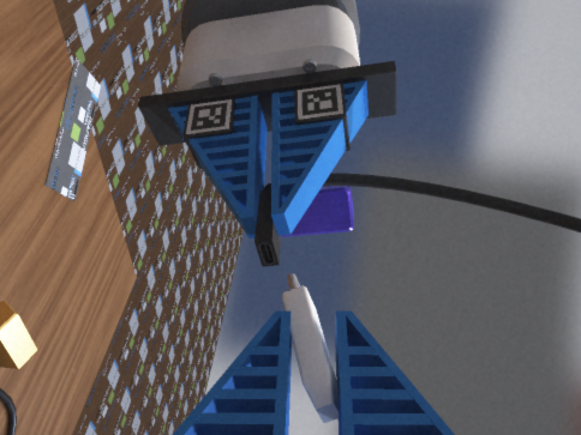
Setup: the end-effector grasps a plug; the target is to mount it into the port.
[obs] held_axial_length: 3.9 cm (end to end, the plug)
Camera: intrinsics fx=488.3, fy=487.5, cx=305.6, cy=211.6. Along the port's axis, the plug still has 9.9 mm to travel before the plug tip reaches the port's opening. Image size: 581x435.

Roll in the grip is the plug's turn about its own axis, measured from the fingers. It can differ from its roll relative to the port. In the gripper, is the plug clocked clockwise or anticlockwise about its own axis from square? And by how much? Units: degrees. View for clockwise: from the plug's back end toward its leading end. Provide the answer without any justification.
15 deg anticlockwise
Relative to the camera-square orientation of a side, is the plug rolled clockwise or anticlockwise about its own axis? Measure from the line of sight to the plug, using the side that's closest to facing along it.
anticlockwise
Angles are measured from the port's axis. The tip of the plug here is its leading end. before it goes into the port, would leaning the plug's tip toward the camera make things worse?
no
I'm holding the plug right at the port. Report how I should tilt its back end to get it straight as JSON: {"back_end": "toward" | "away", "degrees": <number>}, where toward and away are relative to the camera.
{"back_end": "away", "degrees": 3}
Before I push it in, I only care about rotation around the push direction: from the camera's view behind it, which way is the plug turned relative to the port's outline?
Counterclockwise
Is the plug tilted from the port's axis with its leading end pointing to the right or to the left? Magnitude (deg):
12 deg left
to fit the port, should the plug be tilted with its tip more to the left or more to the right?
right
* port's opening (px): [267, 253]
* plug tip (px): [293, 282]
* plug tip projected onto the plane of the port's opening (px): [294, 256]
